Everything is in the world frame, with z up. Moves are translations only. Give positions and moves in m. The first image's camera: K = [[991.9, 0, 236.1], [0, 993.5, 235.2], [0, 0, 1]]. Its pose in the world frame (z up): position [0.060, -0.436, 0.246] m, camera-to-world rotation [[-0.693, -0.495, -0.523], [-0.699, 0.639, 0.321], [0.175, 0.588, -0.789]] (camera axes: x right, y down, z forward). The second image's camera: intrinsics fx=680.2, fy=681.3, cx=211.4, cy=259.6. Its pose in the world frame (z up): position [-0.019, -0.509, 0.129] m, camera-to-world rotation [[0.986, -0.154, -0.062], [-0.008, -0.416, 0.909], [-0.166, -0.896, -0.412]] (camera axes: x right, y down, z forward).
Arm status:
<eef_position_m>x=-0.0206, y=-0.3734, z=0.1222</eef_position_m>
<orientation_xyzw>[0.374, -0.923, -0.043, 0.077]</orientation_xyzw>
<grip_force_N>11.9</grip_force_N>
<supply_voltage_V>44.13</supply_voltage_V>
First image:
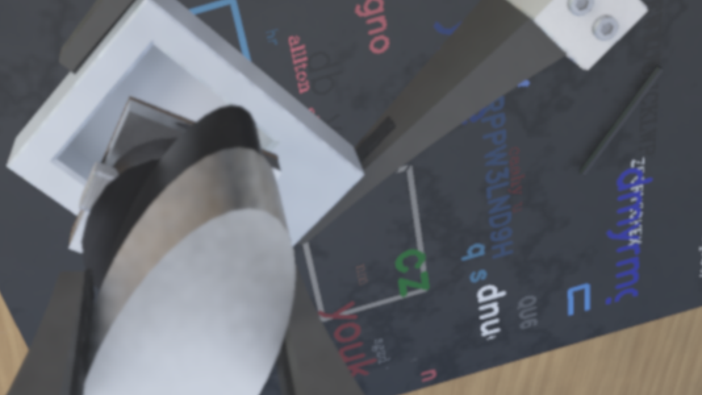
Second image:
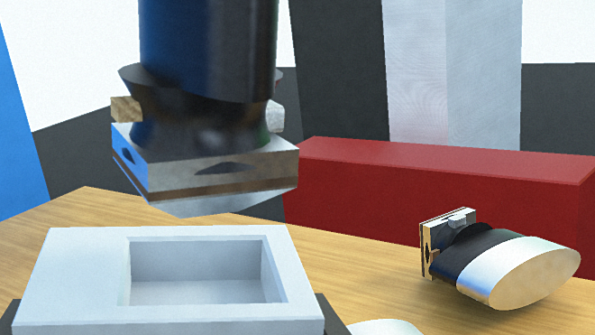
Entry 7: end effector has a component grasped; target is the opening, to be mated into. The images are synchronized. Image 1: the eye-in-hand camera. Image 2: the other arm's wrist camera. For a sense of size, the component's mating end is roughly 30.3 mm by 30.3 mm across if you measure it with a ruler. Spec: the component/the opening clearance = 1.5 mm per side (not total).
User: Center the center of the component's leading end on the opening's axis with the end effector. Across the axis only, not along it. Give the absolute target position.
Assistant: x=-0.0206, y=-0.3710, z=0.1222
